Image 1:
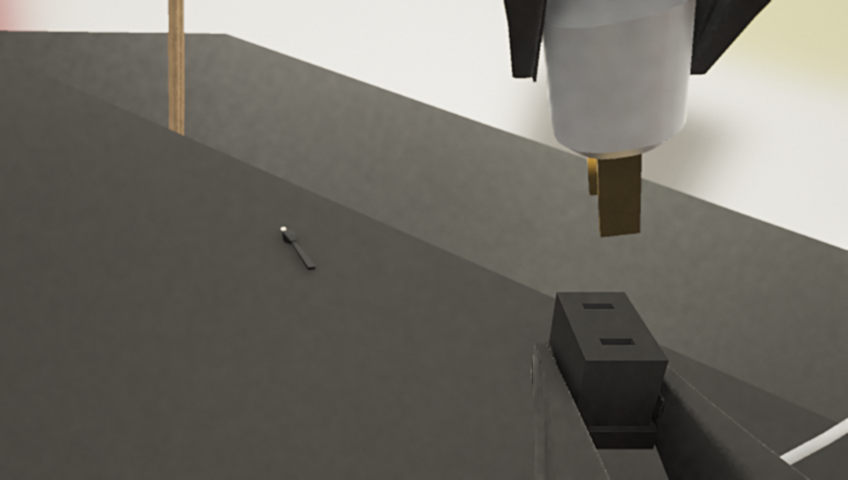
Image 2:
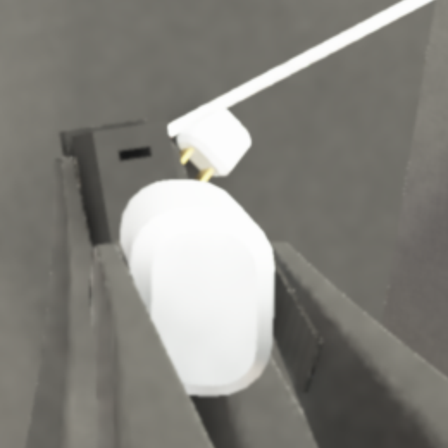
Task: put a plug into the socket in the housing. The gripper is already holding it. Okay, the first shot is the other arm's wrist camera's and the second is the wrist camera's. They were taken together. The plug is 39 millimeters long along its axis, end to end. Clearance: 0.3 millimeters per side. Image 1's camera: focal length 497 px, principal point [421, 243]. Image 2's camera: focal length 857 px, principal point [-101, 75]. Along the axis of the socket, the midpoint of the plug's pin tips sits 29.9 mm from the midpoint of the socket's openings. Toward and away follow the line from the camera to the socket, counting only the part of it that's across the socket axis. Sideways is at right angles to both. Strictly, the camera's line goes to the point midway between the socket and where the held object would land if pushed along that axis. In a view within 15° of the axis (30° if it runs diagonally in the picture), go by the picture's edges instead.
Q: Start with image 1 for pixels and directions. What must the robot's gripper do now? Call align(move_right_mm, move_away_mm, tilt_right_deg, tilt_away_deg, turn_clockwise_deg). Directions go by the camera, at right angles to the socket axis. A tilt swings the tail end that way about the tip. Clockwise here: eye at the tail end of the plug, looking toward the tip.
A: align(3.2, 9.2, 9, 15, -8)
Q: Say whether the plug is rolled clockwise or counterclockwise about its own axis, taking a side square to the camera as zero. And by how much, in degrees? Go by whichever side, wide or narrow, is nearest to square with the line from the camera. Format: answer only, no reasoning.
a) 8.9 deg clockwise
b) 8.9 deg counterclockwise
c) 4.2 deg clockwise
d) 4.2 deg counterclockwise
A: b
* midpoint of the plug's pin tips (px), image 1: [612, 212]
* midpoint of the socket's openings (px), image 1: [607, 323]
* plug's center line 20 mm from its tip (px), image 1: [610, 109]
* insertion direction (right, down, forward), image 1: [0.00, 0.88, 0.47]
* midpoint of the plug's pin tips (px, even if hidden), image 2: [165, 229]
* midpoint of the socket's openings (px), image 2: [140, 183]
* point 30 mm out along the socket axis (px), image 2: [194, 184]
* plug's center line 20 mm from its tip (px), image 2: [182, 263]
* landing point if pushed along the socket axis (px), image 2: [115, 221]
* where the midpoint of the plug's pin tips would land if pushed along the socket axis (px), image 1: [586, 343]
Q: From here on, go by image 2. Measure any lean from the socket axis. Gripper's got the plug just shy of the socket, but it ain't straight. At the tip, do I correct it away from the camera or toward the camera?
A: Toward
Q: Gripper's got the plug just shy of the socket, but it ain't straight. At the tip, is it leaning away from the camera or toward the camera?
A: Away
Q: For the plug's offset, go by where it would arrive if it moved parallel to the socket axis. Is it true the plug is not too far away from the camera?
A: Yes
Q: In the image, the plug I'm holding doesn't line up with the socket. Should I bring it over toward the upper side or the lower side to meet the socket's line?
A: upper
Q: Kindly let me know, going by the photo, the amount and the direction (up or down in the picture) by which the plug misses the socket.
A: Down, 8 mm
